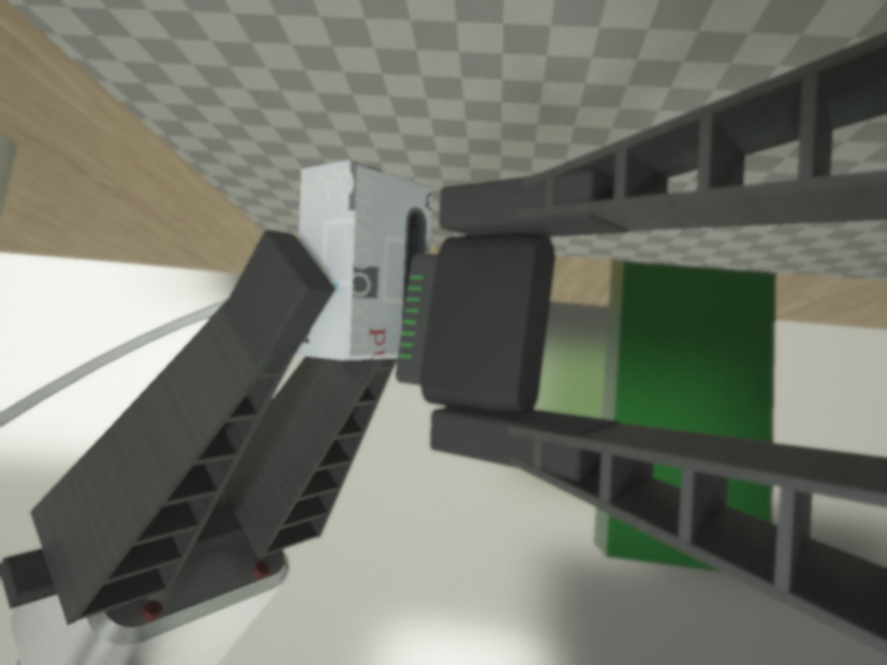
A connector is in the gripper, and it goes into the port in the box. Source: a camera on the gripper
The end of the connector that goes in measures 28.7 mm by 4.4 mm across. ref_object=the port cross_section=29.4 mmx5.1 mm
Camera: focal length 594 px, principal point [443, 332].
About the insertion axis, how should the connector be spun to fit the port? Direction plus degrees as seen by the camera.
CCW 9°

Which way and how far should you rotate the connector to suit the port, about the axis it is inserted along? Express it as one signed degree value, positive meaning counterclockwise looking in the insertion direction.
+9°

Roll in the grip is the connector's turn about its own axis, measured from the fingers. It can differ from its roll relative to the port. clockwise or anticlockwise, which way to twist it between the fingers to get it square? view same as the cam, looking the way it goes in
anticlockwise

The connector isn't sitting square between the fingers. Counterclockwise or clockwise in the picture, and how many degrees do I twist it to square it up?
Counterclockwise, 9°

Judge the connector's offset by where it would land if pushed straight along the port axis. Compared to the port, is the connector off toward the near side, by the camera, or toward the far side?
Toward the near side, 4.7 mm.

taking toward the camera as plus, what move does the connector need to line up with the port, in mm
-4.7 mm
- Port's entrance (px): [414, 277]
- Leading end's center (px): [409, 318]
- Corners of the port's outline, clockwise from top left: [409, 211], [423, 215], [418, 340], [404, 340]
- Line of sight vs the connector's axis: 50 degrees
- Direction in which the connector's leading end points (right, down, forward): [-0.80, -0.05, 0.60]
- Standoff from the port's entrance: 2.7 mm
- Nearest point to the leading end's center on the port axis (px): [423, 277]
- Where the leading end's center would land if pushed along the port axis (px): [400, 317]
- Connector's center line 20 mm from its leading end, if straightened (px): [485, 321]
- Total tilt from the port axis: 0 degrees
